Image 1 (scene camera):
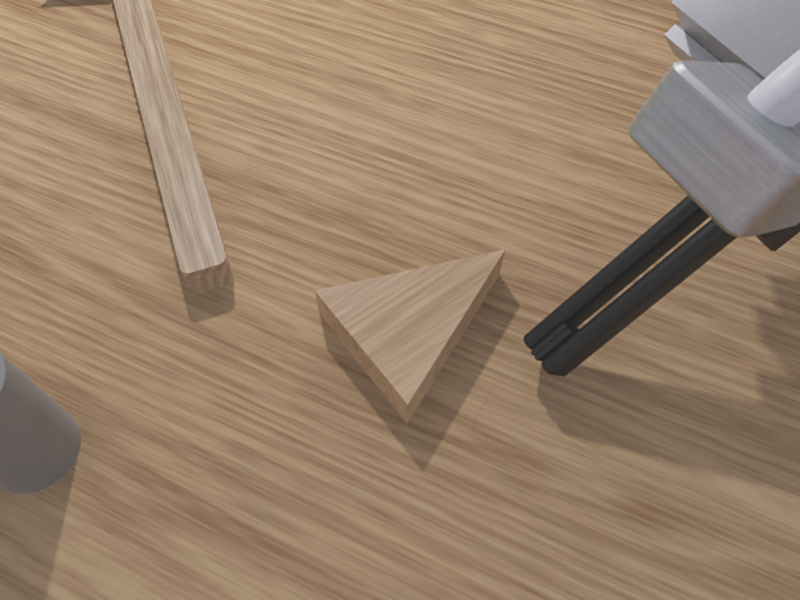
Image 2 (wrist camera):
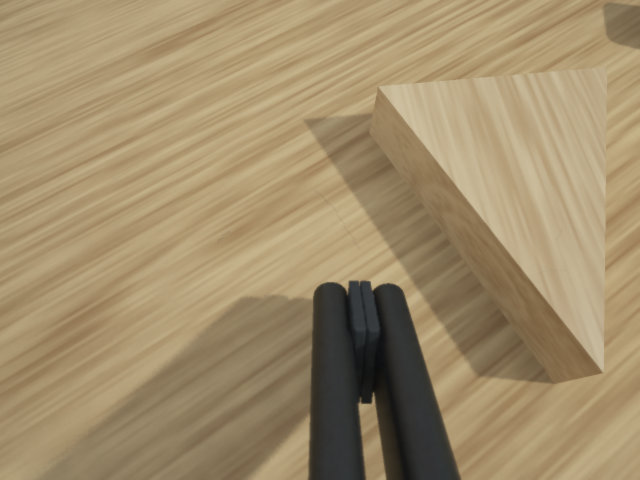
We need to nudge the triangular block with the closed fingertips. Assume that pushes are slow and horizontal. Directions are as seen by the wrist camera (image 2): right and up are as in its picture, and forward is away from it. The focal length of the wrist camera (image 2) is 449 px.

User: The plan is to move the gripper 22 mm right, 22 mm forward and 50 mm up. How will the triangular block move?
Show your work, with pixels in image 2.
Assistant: The push goes from (356, 315) to (428, 125).
In image 2, it goes mostly up.
The center of mass is at (508, 177).
The push's line passes left of the center of mass.
Pushing up, left of the center of mass, turns it clockwise.
Answer: It slides, and turns clockwise by about 30° (seen from above).
